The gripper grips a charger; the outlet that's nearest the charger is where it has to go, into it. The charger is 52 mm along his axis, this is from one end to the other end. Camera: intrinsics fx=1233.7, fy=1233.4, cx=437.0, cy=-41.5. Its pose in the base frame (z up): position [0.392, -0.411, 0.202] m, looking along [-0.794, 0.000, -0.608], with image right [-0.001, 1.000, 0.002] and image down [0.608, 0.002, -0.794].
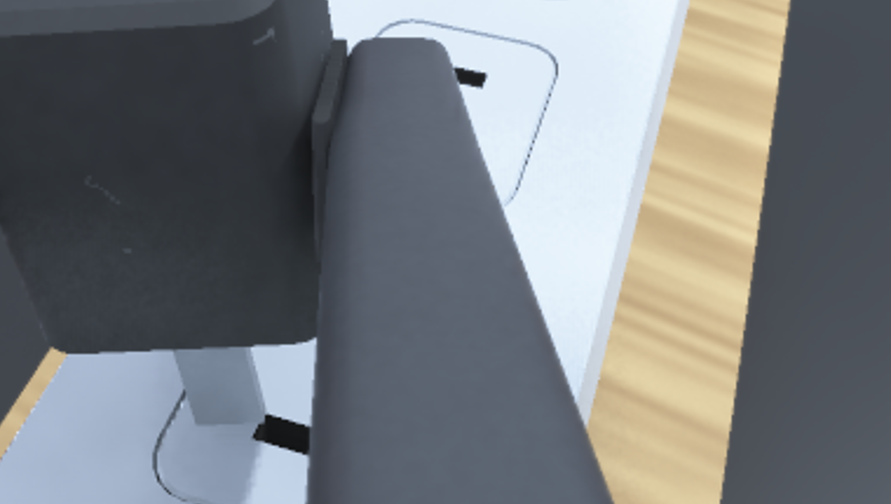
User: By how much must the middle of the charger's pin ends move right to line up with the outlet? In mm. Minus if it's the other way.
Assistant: 7

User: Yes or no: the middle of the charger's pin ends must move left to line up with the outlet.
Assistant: No

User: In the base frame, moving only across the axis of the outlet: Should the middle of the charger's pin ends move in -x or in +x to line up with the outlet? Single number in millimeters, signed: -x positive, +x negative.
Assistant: 0

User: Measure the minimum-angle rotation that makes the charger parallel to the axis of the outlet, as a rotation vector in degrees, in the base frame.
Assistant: [-4, 2, 0]

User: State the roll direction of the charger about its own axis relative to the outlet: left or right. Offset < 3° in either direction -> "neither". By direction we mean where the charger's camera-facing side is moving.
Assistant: Right

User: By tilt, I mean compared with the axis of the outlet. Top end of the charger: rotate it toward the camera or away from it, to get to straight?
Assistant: Toward

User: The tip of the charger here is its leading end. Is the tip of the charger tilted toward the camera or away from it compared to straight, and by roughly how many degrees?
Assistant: Toward the camera, 3°

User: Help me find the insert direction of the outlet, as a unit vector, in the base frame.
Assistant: [0.00, 0.00, -1.00]

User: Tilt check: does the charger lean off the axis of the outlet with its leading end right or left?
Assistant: Right

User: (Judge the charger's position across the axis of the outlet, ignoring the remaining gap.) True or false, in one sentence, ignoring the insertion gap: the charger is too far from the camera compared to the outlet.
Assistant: True, it is too far from the camera.

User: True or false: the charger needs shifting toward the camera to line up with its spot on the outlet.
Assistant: True
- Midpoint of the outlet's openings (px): (320, 380)
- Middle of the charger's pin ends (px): (240, 361)
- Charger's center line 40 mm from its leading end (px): (155, 41)
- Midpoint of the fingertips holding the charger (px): (181, 100)
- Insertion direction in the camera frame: [0.00, 0.79, 0.61]
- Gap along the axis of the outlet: 3 mm
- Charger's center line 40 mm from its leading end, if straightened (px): (191, 51)
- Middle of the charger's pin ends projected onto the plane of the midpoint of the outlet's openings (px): (243, 379)
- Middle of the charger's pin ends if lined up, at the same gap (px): (318, 362)
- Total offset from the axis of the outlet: 8 mm
